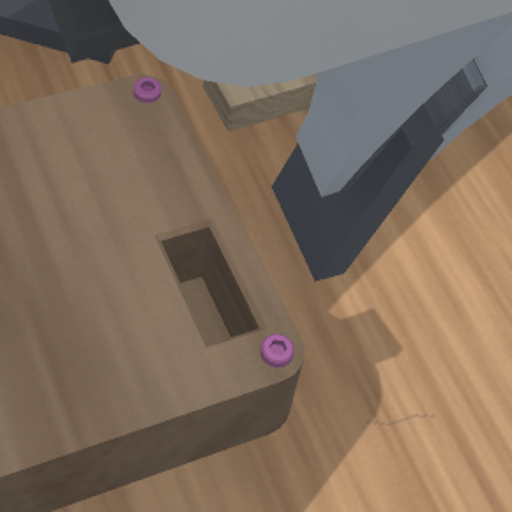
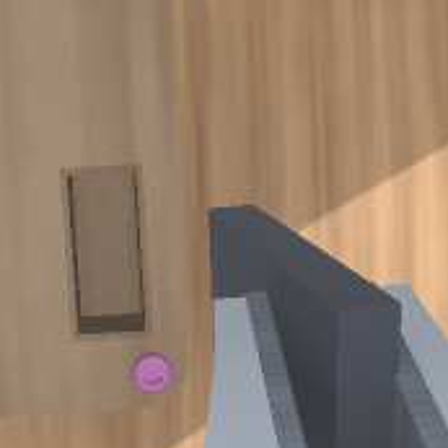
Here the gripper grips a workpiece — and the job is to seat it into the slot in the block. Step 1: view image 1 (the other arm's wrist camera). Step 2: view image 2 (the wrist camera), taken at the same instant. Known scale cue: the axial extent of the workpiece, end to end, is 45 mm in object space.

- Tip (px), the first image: (307, 229)
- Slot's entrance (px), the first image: (209, 280)
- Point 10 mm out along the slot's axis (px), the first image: (214, 249)
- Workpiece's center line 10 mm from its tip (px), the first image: (325, 202)
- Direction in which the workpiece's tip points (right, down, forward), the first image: [-0.28, 0.62, 0.73]
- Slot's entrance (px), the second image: (106, 254)
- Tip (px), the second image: (232, 278)
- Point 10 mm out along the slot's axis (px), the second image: (106, 261)
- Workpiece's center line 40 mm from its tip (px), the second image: (346, 390)
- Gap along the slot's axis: 13 mm
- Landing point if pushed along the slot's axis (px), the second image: (221, 268)
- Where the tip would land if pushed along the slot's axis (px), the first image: (297, 269)

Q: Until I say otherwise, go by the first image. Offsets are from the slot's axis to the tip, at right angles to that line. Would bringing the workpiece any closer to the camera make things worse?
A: No

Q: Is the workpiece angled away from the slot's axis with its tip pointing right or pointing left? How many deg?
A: Left, 12°

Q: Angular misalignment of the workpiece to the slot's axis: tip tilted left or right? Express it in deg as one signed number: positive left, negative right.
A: 12

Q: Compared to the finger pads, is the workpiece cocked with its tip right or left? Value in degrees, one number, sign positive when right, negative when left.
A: -11

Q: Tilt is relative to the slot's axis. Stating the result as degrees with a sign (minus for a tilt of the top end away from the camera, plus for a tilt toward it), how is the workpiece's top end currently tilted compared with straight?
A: +4°

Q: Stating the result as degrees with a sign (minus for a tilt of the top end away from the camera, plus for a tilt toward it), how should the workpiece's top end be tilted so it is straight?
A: -4°

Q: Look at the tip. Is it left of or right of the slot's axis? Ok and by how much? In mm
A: Right, 16 mm

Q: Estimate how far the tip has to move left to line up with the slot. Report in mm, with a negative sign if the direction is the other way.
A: 16
